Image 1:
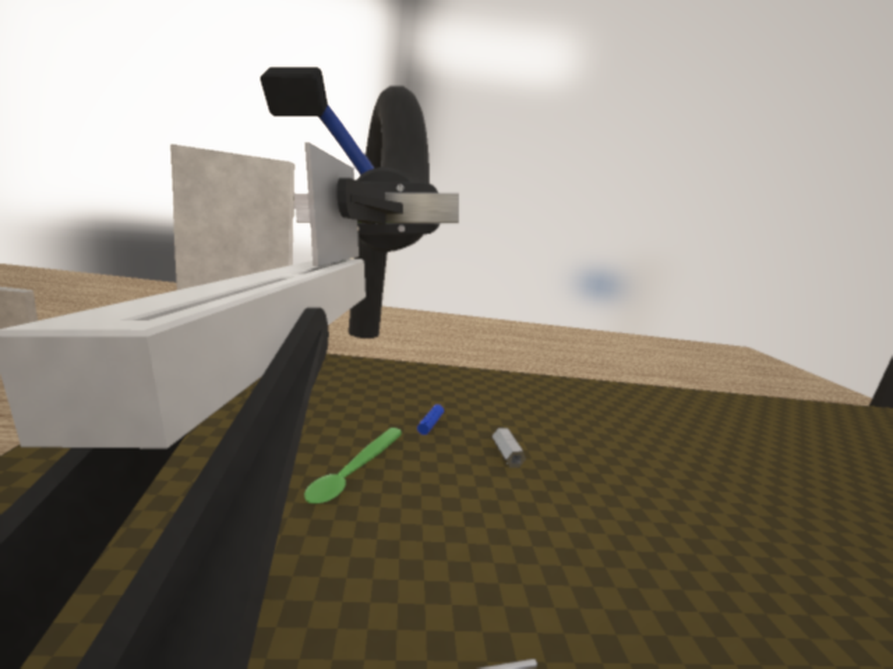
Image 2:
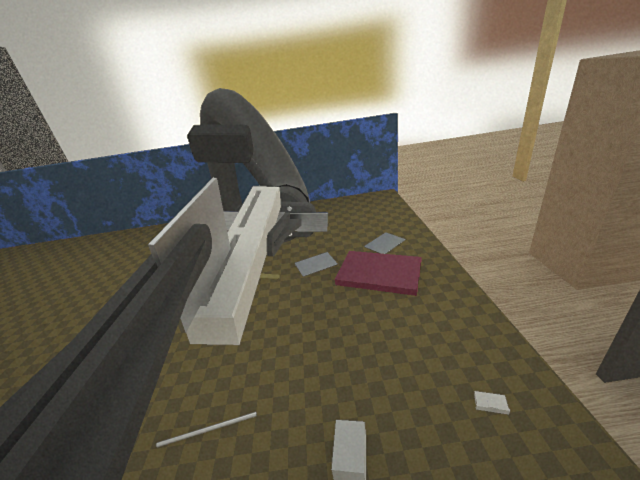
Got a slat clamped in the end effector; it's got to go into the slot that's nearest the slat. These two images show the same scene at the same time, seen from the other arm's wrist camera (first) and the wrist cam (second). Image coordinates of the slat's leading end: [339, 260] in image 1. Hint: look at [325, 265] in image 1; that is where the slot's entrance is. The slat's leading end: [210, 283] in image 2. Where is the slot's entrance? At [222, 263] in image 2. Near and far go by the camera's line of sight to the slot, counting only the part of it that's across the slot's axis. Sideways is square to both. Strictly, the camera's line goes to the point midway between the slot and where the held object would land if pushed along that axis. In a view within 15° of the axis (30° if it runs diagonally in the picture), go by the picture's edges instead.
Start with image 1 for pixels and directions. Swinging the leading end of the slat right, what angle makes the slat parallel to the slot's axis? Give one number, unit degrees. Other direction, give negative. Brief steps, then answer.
Leading end at [339, 260]
30 mm back along its center line: [335, 196]
If it were straight, that would be at [335, 196]
The difference has a component of 0.3 px right
At about 2.19 px/mm, that's 0.3 / 2.19 = 0.1 mm
Its rear end leans asin(0.1 / 30) = 0° that way
Answer: 0
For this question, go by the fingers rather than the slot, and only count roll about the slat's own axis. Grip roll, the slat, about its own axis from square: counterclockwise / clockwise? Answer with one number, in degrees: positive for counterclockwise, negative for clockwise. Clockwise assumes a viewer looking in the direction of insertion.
-1
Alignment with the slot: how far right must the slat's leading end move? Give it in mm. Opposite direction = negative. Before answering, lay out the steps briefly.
Leading end at [339, 260], slot at [325, 265]
Gap along the axis ≈ 0.9 mm
Pushed straight in, it lands at [339, 262]
Its miss has a component of 13.9 px right
Scale that way ≈ 2.21 px/mm
Offset = 13.9 / 2.21 = 6.3 mm
Answer: -6.3
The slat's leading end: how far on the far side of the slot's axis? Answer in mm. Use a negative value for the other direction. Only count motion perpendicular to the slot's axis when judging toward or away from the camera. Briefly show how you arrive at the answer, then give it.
Image 1: leading end at [339, 260], slot at [325, 265]
Image 2: leading end at [210, 283], slot at [222, 263]
Let g be the gap along the axis, d the offset away from image 1's camera, and s the offset to the right in image 1
s ≈ 6.3 mm
In image 1 it looks 2.3 mm out along the axis: 1.0 g + 0.08 d = 2.3
In image 2 it looks -9.1 mm out along the axis: 0.82 g - 0.57 d + 0.07 s = -9.1
Solving: g = 0.9 mm, d = 18.0 mm
Answer: 18.0
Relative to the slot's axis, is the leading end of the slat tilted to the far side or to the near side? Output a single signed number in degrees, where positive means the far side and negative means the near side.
0
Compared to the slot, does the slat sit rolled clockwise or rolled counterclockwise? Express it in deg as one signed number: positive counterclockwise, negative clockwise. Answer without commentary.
-1
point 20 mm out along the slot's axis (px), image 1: [322, 219]
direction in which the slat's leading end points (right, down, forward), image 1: [0.00, 0.97, 0.24]
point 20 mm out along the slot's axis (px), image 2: [216, 235]
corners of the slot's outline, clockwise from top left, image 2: [234, 233], [240, 233], [206, 305], [198, 305]
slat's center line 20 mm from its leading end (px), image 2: [202, 253]
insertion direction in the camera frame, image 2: [0.00, 0.85, 0.53]
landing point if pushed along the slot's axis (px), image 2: [210, 284]
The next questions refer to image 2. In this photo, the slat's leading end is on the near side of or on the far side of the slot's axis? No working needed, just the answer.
near side
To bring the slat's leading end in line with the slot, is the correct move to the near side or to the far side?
far side
